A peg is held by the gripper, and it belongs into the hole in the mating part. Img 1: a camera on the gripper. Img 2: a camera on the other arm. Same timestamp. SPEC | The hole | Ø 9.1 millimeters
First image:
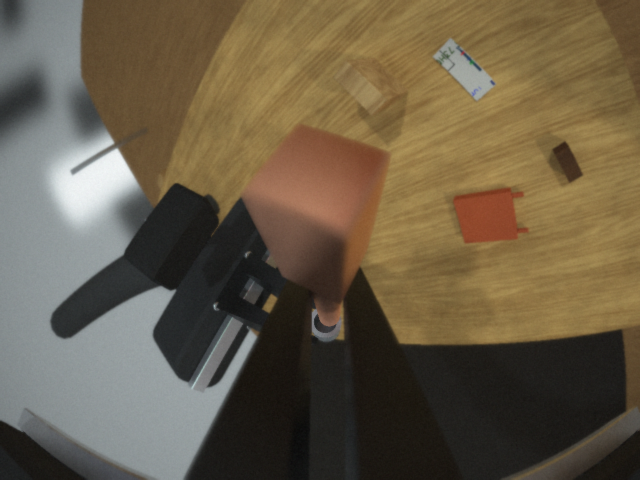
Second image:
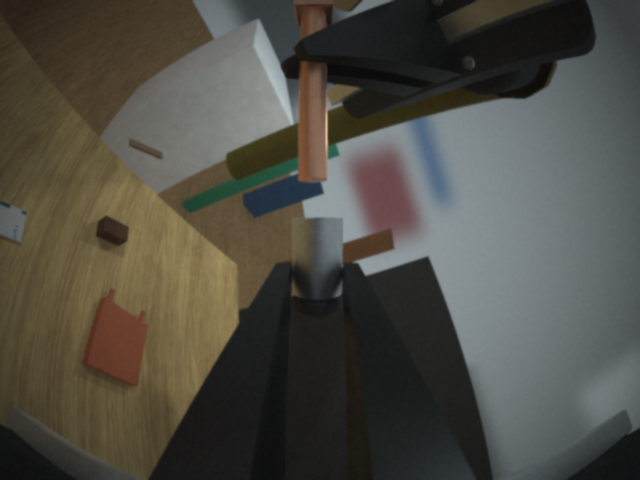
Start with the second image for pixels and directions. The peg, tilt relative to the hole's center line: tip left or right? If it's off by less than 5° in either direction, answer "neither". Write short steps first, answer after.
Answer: Tip at [312, 181]
50 mm back along its center line: [313, 22]
If it were straight, that would be at [313, 22]
The difference has a component of 0.2 px left
At about 3.37 px/mm, that's 0.2 / 3.37 = 0.1 mm
Its rear end leans asin(0.1 / 50) = 0° that way
Final answer: neither
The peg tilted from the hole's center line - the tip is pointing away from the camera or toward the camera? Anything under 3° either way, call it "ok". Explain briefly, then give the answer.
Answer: If it were straight, the peg would be seen about 96° from end-on
It's seen about 96° from end-on
Its rear end leans 96 - 96 = 0°
Final answer: ok
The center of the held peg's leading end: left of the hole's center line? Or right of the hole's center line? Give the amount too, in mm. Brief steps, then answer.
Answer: Tip at [312, 181], hole at [317, 218]
Gap along the axis ≈ 9.5 mm
Pushed straight in, it lands at [312, 218]
Its miss has a component of 4.7 px left
Scale that way ≈ 3.96 px/mm
Offset = 4.7 / 3.96 = 1.2 mm
Final answer: left, 1.2 mm
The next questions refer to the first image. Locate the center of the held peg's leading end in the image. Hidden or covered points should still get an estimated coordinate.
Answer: [329, 316]
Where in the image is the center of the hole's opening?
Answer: [325, 321]
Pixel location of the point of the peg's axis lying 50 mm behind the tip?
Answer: [326, 268]
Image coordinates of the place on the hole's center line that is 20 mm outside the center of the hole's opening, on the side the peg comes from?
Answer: [323, 312]
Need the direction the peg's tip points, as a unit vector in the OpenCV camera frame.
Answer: [0.05, 0.44, 0.90]
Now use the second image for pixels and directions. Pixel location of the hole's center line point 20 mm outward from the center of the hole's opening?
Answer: [317, 139]
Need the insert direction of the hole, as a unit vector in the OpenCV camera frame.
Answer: [0.00, 0.99, 0.11]
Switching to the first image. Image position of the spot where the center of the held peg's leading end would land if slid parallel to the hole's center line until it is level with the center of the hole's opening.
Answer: [329, 320]
